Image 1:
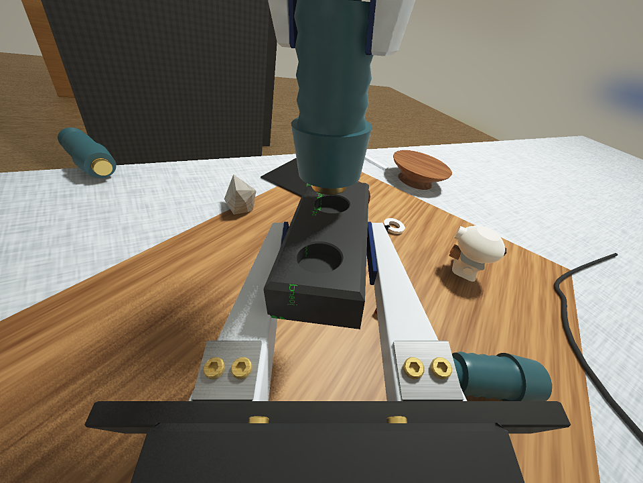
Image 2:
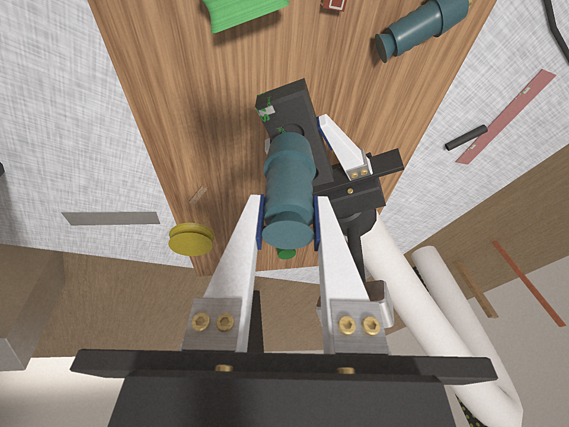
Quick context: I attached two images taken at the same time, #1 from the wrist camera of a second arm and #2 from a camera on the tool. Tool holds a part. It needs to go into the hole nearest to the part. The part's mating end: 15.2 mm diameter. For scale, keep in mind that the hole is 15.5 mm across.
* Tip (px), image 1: (329, 186)
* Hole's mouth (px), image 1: (331, 203)
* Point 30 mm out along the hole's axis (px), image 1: (334, 134)
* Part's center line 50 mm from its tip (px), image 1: (335, 42)
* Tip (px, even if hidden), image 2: (290, 144)
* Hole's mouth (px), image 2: (292, 135)
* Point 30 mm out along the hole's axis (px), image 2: (291, 166)
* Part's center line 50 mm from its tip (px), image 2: (288, 204)
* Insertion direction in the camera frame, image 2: [0.02, -0.79, 0.61]
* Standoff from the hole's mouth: 0.83 cm
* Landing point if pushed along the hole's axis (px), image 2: (290, 136)
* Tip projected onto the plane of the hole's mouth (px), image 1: (328, 203)
